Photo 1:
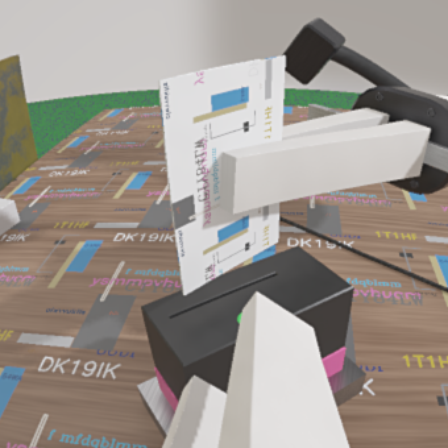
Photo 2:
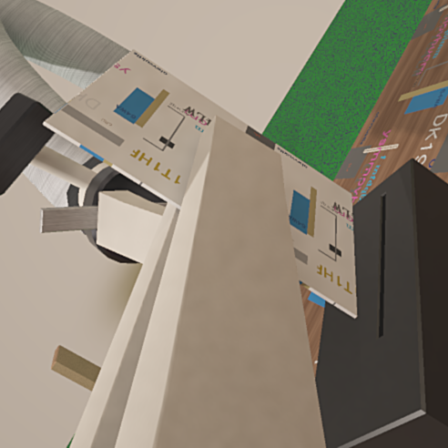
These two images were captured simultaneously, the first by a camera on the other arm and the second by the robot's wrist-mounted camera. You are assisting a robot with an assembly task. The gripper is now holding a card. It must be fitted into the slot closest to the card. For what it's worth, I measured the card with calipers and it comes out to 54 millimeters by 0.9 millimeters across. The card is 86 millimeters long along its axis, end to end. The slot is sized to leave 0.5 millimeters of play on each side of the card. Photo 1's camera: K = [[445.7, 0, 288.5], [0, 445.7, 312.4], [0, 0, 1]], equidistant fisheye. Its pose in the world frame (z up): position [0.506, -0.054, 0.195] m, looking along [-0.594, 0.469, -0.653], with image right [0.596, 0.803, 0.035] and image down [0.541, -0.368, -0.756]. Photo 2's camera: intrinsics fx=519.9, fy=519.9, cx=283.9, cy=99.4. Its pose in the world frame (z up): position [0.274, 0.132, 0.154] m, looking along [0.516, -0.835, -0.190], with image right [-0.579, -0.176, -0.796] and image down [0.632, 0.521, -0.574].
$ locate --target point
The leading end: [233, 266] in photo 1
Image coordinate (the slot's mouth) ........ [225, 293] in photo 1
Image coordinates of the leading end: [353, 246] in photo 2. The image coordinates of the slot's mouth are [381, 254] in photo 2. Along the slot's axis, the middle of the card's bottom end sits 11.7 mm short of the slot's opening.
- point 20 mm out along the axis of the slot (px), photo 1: [223, 255]
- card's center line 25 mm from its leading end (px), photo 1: [231, 217]
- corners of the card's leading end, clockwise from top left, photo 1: [185, 293], [274, 242], [276, 243], [187, 294]
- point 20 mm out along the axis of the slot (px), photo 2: [330, 220]
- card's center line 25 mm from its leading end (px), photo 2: [283, 200]
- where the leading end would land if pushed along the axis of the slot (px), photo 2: [384, 267]
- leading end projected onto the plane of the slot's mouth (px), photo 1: [234, 288]

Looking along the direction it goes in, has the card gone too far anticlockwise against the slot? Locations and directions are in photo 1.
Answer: Yes

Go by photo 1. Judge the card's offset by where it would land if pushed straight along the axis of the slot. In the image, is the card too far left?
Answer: No

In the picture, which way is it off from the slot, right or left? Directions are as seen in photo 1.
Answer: right

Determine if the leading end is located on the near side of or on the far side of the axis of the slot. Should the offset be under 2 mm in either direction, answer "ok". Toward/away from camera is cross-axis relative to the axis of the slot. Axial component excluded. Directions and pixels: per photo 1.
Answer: far side

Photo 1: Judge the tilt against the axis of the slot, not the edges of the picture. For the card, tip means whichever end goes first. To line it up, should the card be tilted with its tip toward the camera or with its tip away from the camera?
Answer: Tilt it 3° with its tip toward the camera.

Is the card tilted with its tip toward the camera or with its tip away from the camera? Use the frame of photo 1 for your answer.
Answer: It's tilted 3° with its tip away from the camera.

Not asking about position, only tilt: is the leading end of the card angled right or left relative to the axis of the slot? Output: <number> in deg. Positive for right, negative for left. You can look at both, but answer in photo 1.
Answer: 0

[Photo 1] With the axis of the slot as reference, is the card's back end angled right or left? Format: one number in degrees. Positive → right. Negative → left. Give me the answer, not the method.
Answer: 0

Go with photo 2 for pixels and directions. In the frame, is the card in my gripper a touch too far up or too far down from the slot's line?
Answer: down

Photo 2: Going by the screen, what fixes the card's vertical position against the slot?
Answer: Bring it higher

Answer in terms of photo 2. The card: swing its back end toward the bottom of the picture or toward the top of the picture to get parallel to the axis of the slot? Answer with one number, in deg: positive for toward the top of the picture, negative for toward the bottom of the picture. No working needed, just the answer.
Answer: 1

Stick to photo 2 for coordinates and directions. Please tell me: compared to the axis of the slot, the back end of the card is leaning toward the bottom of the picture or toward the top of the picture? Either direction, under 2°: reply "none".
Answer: none
